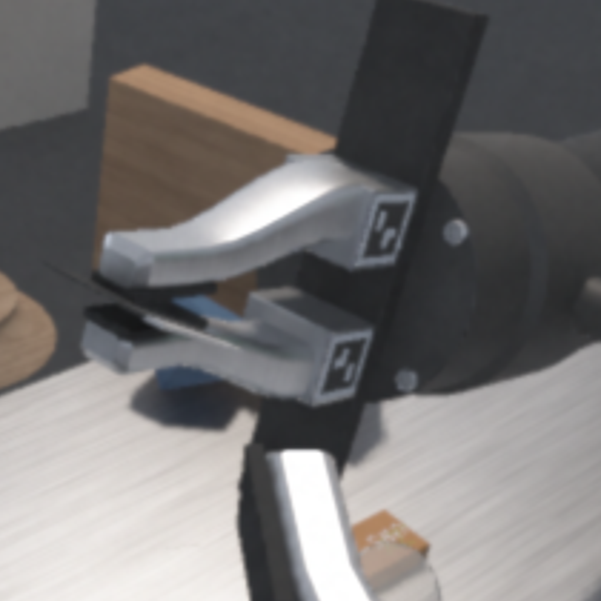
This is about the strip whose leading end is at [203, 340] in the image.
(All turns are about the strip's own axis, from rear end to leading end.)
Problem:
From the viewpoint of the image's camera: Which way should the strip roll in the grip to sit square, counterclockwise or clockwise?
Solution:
counterclockwise
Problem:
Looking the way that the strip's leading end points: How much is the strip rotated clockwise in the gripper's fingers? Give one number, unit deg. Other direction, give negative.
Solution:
-17
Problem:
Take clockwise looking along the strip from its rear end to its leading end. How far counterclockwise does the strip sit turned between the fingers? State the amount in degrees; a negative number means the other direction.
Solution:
17
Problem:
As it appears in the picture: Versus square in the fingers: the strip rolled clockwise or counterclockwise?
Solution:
clockwise
